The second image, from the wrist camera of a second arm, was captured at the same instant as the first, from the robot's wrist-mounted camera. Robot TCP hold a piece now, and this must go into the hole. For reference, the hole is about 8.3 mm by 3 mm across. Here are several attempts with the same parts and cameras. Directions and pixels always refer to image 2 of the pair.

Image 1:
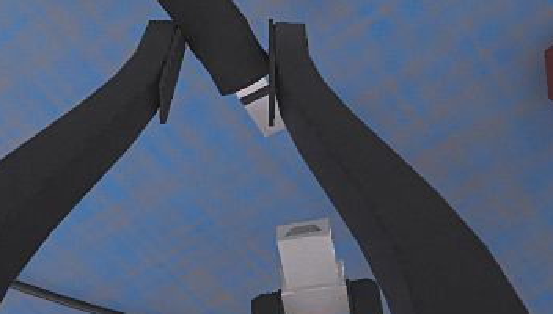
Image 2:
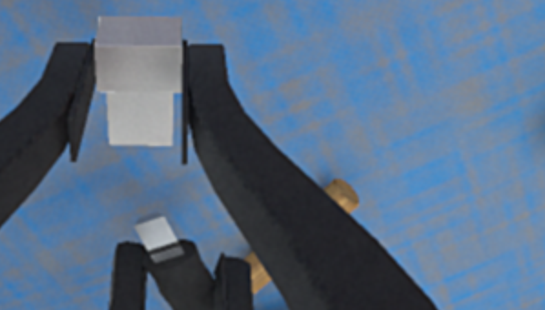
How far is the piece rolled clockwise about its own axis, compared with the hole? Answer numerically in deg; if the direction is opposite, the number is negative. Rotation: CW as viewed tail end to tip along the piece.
7
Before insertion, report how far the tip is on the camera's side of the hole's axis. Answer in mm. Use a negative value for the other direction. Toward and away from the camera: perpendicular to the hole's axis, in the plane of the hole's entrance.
-2
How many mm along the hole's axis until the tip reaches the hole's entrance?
25 mm

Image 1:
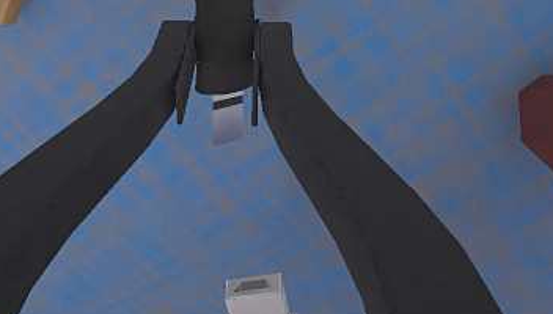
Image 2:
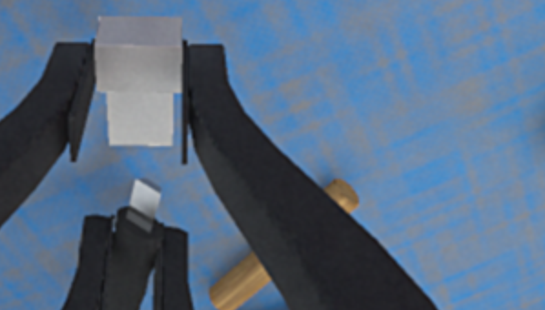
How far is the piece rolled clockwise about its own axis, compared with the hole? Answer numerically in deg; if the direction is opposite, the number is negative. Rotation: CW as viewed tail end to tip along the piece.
-32
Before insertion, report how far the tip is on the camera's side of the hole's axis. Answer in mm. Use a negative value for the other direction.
-15
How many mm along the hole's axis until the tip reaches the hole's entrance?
28 mm

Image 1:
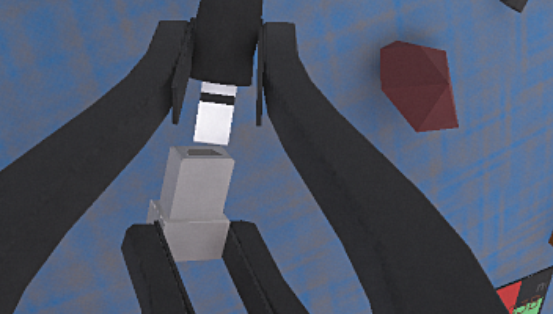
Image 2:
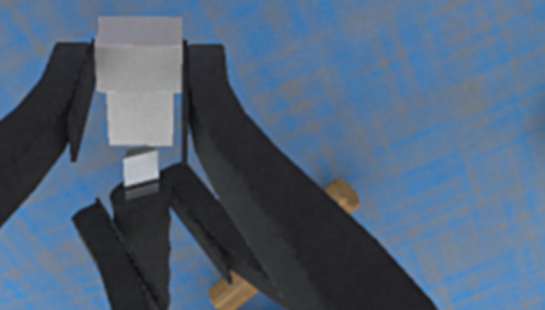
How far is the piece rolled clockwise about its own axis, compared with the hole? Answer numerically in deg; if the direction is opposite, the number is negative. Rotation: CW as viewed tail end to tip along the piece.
20
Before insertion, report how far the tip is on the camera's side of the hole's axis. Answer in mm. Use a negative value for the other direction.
1
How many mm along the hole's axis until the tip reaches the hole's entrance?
3 mm

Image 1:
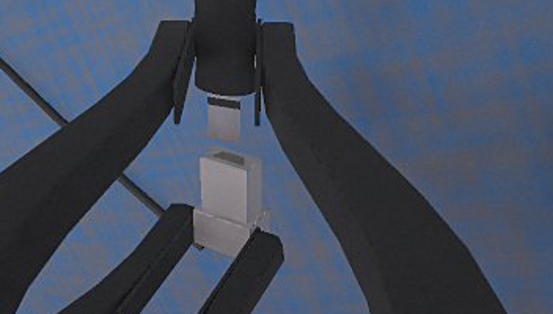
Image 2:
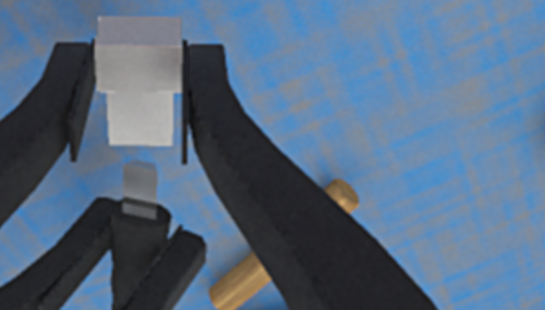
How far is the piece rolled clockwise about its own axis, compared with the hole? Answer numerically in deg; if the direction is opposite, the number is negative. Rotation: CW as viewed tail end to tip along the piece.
-14
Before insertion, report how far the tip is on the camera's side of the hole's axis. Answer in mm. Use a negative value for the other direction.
2
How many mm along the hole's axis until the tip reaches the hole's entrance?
6 mm
